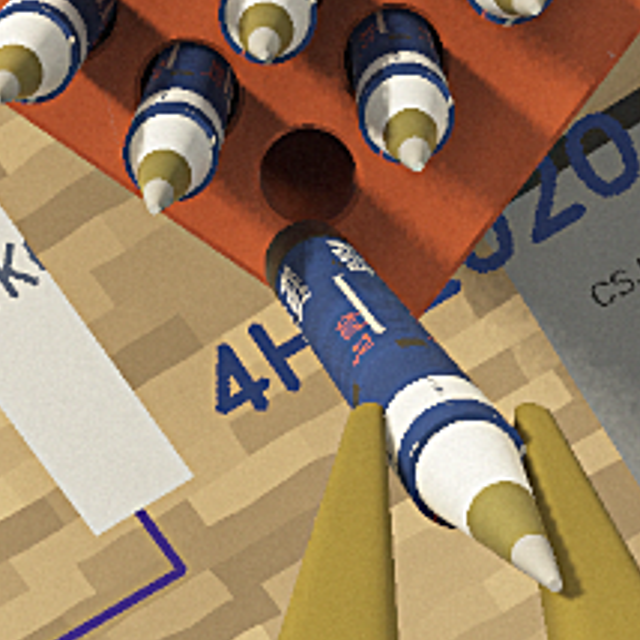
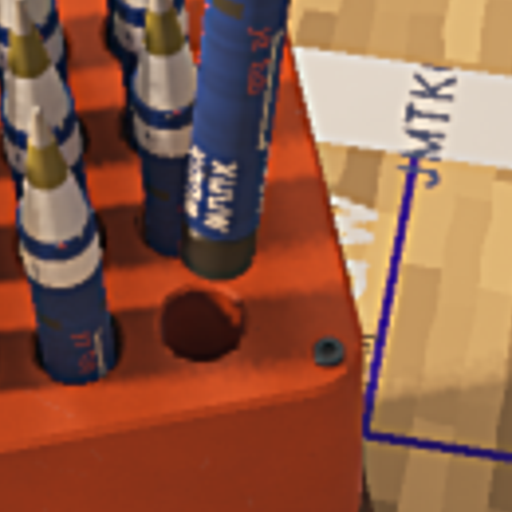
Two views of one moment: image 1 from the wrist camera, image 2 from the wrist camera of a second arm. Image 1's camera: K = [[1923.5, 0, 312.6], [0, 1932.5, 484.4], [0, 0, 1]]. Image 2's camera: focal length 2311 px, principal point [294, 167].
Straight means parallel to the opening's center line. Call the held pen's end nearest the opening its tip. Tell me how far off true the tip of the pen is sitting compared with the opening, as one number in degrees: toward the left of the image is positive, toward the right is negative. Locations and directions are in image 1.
11.2°
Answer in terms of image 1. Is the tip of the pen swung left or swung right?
It's swung left.
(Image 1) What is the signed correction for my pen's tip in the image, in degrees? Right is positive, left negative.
11.2°
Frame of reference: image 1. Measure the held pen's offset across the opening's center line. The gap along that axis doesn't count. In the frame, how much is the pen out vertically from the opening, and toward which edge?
4.2 mm, toward the bottom edge
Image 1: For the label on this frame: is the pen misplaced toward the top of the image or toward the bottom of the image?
Bottom
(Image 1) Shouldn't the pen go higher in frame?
Yes
